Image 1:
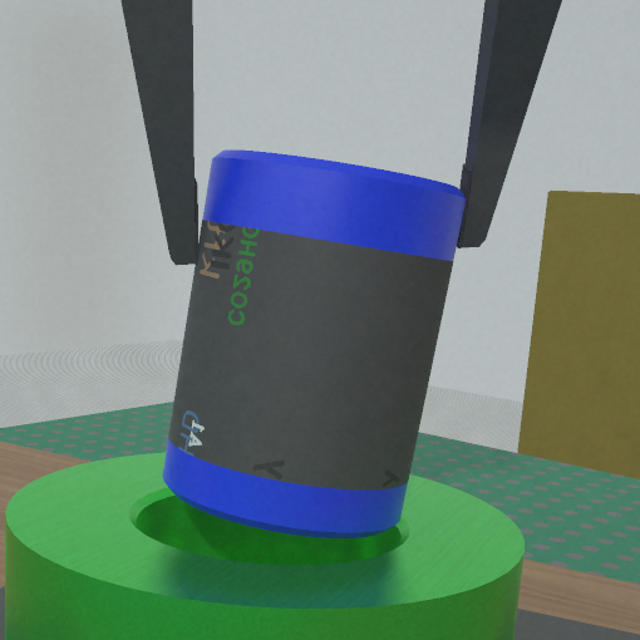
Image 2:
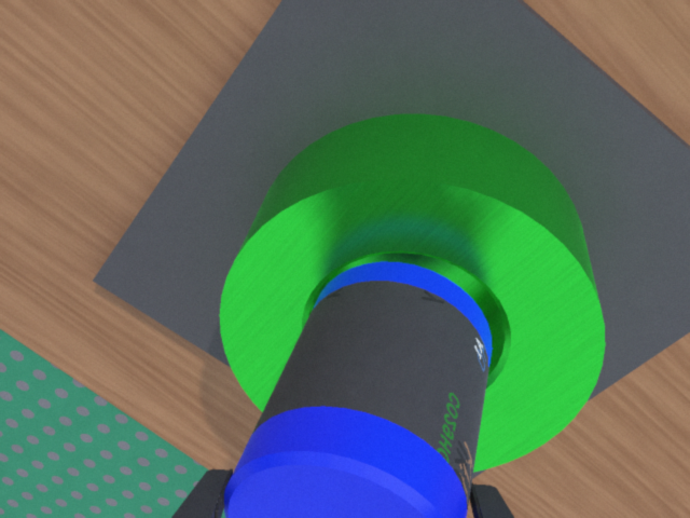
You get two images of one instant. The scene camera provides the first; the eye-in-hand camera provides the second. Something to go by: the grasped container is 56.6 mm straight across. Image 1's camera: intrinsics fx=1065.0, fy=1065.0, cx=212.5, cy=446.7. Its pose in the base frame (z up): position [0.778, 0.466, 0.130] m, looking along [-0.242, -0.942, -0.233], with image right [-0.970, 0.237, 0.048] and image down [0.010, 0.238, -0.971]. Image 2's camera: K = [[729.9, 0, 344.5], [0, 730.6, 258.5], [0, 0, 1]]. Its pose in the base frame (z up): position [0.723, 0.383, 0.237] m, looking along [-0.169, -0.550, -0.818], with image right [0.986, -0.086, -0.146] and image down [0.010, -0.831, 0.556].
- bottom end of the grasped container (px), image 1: (279, 501)
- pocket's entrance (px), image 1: (268, 517)
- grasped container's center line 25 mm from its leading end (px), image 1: (298, 398)
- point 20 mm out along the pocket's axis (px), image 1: (273, 437)
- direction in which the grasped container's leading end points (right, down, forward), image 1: [-0.16, 0.97, 0.21]
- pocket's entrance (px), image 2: (404, 338)
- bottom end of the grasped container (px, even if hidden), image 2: (401, 333)
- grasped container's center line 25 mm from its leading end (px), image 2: (383, 388)
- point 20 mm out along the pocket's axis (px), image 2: (398, 381)
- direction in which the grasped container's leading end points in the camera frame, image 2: [0.26, -0.55, 0.79]
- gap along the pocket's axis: 6.0 mm
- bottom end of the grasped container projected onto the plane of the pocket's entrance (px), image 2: (402, 321)
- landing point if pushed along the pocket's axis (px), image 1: (278, 526)
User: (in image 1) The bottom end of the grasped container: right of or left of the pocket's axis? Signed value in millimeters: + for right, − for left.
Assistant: 2.4
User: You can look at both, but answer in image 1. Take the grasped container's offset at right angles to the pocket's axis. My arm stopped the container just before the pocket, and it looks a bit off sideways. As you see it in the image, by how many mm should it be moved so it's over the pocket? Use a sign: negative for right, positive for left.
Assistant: +2.4 mm
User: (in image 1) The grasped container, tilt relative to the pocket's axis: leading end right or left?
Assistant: left
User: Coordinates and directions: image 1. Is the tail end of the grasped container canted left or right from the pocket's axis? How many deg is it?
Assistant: right, 6°
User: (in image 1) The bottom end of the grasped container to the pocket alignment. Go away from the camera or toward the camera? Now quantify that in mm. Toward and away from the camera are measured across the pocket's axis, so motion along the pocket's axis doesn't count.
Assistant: away, 6.7 mm
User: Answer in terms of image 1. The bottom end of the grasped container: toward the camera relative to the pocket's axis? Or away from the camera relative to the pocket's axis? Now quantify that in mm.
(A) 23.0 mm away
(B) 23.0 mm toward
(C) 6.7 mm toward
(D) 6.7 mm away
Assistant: C
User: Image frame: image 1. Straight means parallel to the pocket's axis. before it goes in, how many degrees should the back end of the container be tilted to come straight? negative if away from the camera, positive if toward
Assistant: +2°
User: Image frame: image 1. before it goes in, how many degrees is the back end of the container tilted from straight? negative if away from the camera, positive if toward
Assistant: -2°
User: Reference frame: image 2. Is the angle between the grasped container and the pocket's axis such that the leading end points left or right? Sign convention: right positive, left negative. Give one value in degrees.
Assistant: 7
